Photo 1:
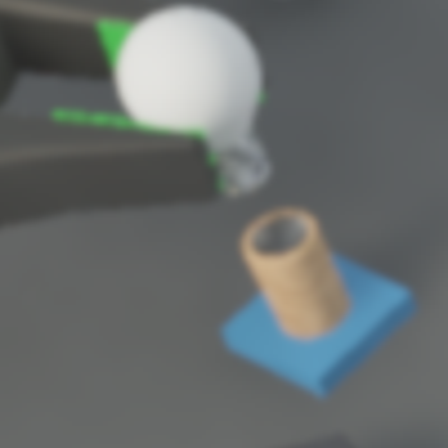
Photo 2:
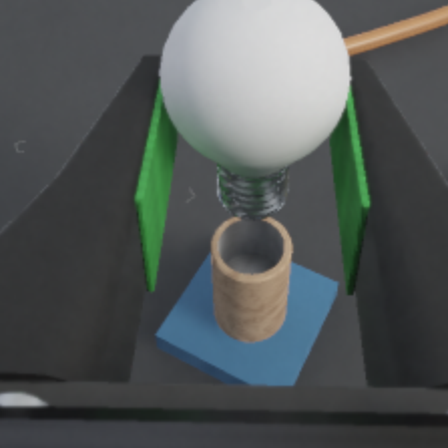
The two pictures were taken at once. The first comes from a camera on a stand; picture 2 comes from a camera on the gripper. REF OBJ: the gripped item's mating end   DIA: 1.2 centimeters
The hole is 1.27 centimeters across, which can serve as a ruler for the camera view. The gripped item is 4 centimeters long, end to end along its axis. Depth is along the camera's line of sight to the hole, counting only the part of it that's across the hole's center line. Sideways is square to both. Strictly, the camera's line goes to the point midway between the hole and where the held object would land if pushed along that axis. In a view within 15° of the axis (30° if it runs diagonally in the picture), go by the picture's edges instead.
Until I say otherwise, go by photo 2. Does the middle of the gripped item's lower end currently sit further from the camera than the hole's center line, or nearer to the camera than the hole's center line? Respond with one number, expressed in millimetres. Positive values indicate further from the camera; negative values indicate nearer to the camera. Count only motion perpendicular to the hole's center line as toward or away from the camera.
-2
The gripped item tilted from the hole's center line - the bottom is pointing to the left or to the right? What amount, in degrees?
0°
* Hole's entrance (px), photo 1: (279, 236)
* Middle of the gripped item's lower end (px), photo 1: (242, 175)
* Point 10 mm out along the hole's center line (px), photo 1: (263, 203)
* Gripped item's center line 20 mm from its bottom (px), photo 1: (204, 104)
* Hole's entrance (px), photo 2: (251, 245)
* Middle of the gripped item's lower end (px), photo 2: (252, 193)
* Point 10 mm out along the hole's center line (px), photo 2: (252, 213)
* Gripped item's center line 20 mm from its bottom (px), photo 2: (254, 112)
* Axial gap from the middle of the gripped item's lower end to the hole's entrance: 18 mm
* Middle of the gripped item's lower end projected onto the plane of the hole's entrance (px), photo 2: (251, 253)
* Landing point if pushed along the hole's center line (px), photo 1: (271, 236)
